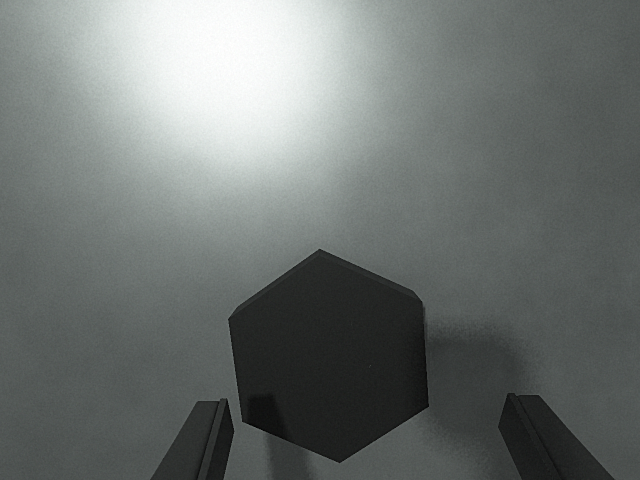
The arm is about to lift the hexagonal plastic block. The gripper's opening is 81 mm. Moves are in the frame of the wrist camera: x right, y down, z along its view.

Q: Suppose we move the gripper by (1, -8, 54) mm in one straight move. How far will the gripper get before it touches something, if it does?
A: About 26 mm

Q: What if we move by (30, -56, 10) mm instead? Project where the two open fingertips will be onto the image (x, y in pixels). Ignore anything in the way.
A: (330, 231) and (579, 224)
